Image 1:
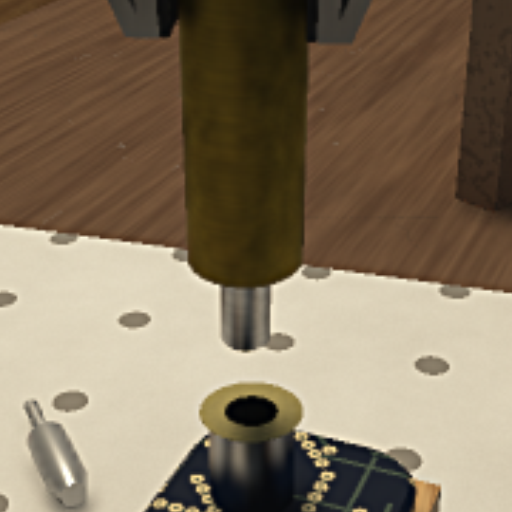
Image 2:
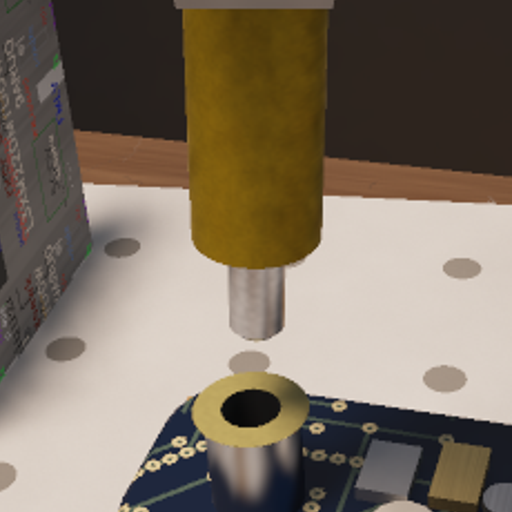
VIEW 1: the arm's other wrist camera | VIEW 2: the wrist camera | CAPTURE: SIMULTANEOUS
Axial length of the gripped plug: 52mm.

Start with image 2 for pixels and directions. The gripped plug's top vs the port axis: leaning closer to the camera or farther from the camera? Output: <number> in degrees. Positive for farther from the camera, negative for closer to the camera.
+0.6
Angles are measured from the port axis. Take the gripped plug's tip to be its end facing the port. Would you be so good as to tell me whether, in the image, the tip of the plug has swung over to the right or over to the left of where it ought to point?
It has swung 3.8° over to the left.
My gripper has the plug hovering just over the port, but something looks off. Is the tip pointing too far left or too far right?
Too far left.
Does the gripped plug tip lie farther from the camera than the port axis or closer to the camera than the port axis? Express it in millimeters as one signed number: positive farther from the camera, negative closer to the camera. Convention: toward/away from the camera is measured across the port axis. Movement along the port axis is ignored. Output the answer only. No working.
0
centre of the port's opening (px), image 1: (251, 411)
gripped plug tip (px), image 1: (245, 342)
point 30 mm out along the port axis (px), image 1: (248, 172)
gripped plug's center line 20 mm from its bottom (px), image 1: (244, 181)
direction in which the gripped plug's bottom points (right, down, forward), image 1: [0.00, 0.83, 0.55]
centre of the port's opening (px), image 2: (250, 408)
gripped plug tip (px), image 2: (257, 329)
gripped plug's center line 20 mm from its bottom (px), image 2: (256, 147)
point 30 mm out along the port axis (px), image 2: (226, 151)
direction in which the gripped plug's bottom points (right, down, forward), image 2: [0.00, 0.83, 0.55]
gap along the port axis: 10 mm
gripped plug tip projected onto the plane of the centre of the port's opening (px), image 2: (264, 410)
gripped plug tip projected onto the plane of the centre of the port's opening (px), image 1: (246, 417)
